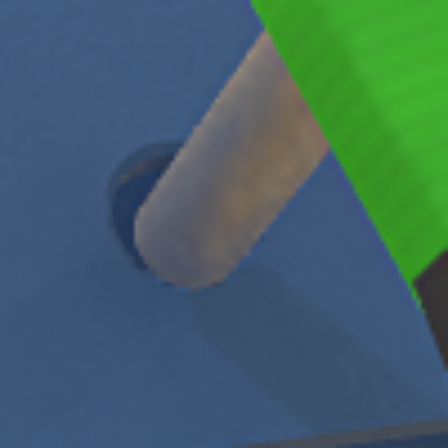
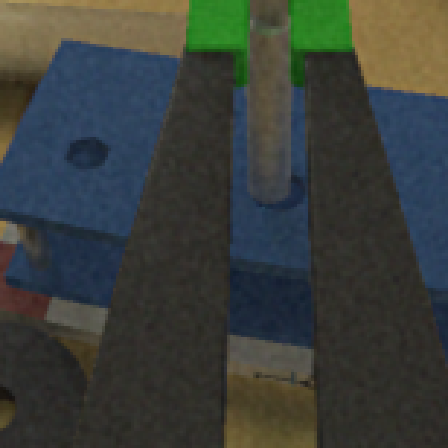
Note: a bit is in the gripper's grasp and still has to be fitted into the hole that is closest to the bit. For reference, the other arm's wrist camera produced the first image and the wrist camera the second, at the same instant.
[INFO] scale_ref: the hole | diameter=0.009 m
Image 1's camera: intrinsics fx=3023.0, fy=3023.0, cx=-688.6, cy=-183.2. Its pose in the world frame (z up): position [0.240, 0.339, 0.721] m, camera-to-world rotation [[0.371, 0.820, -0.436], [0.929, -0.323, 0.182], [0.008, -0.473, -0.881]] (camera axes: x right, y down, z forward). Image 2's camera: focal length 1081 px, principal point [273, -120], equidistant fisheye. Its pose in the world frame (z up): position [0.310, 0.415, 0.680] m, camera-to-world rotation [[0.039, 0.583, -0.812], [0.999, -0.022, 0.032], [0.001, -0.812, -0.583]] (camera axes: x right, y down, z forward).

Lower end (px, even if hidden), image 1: [184, 241]
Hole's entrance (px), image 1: [183, 214]
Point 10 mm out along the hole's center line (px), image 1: [224, 157]
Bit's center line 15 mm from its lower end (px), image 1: [249, 155]
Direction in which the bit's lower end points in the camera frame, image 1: [-0.01, 0.47, 0.88]
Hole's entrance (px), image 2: [279, 187]
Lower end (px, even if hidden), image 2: [269, 190]
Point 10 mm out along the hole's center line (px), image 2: [280, 150]
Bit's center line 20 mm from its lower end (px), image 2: [269, 110]
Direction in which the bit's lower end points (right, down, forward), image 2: [0.00, 0.81, 0.58]
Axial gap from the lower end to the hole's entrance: 2 mm
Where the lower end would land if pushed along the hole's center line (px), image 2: [269, 198]
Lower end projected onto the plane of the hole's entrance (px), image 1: [175, 253]
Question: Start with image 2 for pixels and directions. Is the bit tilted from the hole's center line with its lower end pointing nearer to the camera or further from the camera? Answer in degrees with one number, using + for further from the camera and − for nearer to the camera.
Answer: 0
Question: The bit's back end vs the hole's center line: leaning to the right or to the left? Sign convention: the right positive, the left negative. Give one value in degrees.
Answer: 0
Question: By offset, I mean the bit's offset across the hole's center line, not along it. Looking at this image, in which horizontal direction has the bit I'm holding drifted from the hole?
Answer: To the left.
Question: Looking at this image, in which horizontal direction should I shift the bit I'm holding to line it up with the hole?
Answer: To the right.
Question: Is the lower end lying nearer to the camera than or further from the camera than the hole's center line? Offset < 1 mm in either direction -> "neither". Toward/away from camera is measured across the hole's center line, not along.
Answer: Nearer
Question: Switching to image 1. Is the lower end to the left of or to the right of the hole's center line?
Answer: Left
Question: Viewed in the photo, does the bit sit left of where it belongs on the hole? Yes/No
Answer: Yes
